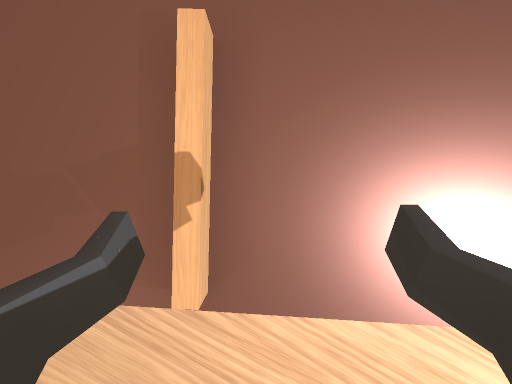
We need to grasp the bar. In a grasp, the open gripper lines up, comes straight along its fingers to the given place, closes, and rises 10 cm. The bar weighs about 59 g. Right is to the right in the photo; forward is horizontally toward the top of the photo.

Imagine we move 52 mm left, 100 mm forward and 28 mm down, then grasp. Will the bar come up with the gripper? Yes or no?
No
